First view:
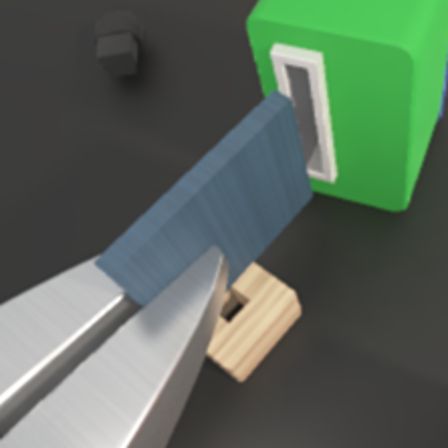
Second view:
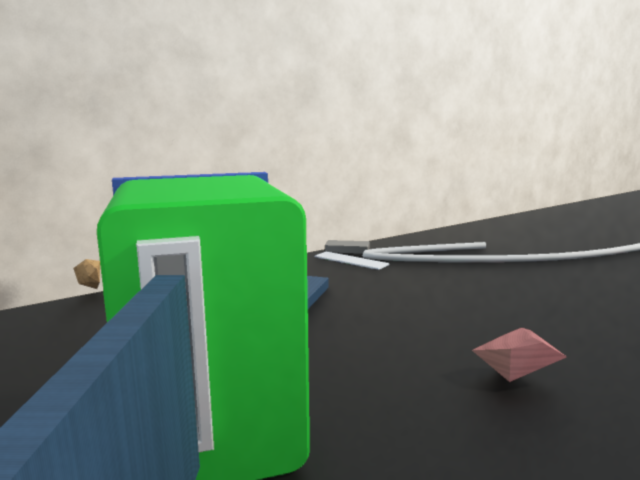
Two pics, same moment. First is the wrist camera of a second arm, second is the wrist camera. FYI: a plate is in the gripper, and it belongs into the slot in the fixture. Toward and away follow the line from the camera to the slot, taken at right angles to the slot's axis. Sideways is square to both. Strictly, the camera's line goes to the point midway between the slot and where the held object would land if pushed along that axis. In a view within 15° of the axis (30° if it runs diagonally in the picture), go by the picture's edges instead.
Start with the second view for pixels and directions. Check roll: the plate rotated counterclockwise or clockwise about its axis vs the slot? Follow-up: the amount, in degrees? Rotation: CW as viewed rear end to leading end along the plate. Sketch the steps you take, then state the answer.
Across its leading end, its midline runs from (165, 375) to (192, 375)
Matched to the slot, that would run from (165, 375) to (192, 375)
So it's rolled about 0°
Answer: 0 degrees
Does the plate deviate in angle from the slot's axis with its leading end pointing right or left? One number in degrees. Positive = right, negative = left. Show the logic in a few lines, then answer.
Leading end at (179, 375)
30 mm back along its center line: (135, 455)
If it were straight, that would be at (184, 448)
The difference has a component of 50.6 px left
At about 5.44 px/mm, that's 50.6 / 5.44 = 9.3 mm
Its rear end leans asin(9.3 / 30) = 18° that way, so its leading end points right
Answer: 18
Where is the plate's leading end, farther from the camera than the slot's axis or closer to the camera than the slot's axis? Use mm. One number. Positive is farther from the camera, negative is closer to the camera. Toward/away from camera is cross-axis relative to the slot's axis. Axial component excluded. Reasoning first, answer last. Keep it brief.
The second view: leading end at (179, 375), slot at (177, 354)
The first view: leading end at (296, 148), slot at (305, 126)
Let g be the gap along the axis, d the offset away from the second view's camera, and s the offset to the right in the second view
s ≈ 0.0 mm
In the second view it looks 5.2 mm out along the axis: 0.43 g + 0.9 d = 5.2
In the first view it looks 8.3 mm out along the axis: 0.81 g + 0.54 d - 0.23 s = 8.3
Solving: g = 9.4 mm, d = 1.3 mm
Answer: 1.3
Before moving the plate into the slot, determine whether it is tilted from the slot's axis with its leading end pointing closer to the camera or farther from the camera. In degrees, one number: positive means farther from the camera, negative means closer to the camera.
-1
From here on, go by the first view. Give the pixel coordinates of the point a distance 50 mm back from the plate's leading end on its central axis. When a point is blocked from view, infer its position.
(196, 253)
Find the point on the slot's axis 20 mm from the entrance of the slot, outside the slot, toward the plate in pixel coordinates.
(284, 170)
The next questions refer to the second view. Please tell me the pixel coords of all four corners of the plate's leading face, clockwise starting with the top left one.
(156, 274), (184, 274), (200, 466), (174, 466)
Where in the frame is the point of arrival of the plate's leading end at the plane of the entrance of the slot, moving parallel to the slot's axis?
(178, 359)
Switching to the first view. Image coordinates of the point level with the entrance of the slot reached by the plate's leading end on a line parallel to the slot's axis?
(306, 129)
